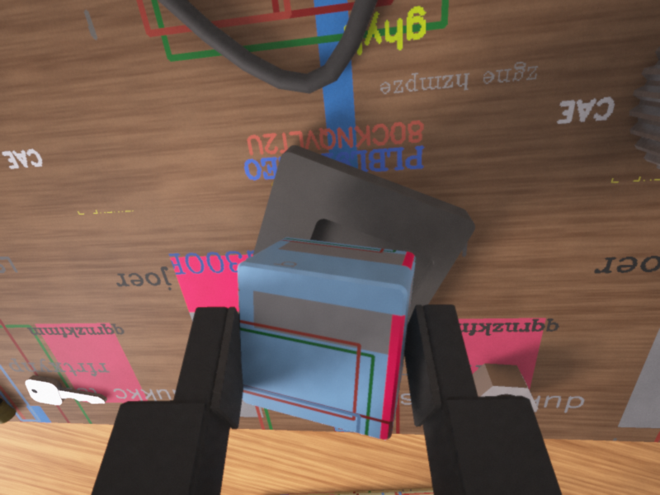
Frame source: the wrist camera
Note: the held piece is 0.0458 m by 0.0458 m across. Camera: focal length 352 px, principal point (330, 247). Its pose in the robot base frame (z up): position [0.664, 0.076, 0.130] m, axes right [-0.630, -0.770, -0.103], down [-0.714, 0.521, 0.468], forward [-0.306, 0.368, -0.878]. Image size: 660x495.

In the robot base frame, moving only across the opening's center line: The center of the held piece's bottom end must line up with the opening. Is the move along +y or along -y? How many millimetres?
0.1 mm -y
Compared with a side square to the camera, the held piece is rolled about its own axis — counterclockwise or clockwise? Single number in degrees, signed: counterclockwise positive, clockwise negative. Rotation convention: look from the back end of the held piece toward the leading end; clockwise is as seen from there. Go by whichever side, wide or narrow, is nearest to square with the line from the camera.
26
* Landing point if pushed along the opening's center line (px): (346, 276)
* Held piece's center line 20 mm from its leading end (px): (325, 333)
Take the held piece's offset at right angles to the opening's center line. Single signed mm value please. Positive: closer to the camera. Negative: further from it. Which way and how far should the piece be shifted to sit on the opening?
-4.4
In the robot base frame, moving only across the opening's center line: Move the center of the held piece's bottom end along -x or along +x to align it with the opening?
-x
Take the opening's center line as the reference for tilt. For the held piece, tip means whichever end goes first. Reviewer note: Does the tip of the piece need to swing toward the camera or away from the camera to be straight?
The tip needs to swing 12° toward the camera.
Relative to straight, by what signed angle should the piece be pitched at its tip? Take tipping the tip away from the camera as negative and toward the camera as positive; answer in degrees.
+12°
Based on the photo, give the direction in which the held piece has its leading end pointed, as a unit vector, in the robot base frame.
[-0.28, -0.02, -0.96]
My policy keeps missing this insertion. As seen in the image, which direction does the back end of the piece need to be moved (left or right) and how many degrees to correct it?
Right, 12 degrees
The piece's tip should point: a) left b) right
a
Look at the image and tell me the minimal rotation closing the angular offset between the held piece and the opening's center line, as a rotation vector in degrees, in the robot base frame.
[1, -16, 0]
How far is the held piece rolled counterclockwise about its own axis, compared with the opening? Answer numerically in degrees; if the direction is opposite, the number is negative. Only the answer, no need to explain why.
19
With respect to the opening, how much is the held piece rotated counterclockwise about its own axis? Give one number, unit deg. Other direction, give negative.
19
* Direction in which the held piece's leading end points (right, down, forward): [0.29, -0.26, 0.92]
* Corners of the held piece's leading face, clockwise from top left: (285, 238), (413, 254), (399, 373), (284, 349)
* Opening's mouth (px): (355, 286)
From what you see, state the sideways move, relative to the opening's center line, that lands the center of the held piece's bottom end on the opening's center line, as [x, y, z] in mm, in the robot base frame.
[-6.0, -0.1, 0.0]
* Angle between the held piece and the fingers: 41°
